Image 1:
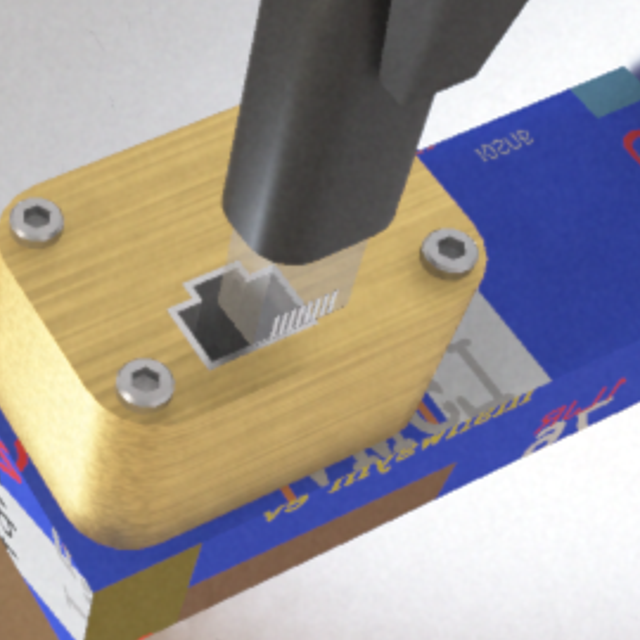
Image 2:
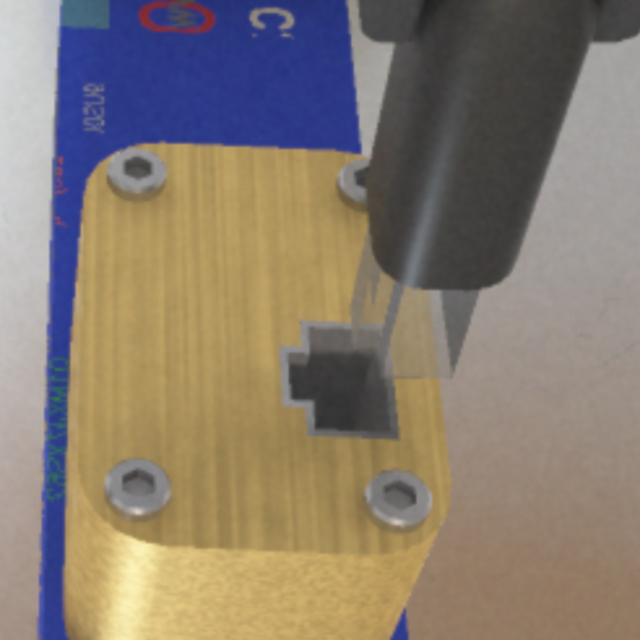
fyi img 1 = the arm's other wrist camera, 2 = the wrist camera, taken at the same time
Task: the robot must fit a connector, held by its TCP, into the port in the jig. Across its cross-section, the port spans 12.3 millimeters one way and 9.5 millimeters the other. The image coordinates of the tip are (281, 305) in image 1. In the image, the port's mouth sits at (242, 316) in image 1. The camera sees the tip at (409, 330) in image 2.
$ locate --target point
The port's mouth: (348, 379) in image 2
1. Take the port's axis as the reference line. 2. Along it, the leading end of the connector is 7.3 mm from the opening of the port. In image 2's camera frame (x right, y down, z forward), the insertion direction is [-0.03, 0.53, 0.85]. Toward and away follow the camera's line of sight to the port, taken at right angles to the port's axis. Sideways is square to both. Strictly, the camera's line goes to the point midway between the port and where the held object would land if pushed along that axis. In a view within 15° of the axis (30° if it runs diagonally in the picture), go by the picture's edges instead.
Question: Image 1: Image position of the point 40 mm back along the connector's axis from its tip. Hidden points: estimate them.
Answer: (361, 4)
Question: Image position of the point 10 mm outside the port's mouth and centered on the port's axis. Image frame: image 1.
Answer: (258, 260)
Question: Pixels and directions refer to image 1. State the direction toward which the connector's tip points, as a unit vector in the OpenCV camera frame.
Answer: [0.02, 0.53, 0.85]
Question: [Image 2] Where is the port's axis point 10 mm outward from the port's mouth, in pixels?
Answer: (369, 315)
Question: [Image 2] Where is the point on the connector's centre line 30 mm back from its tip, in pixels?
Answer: (473, 97)
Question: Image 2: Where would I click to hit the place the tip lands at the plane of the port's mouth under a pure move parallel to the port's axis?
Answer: (393, 376)
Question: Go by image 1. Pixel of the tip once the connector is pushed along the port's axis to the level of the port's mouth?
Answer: (269, 344)
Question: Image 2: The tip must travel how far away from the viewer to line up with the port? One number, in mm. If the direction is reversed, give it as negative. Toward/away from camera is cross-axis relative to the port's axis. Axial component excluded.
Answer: -2.0
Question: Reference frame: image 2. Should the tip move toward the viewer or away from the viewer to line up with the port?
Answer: Toward
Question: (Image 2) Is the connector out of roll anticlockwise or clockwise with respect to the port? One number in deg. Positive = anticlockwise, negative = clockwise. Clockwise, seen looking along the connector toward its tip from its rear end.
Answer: 1
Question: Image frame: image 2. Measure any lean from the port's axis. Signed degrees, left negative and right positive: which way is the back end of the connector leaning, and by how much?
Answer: -3°
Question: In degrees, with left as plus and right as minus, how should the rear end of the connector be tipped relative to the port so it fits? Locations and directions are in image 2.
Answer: -3°
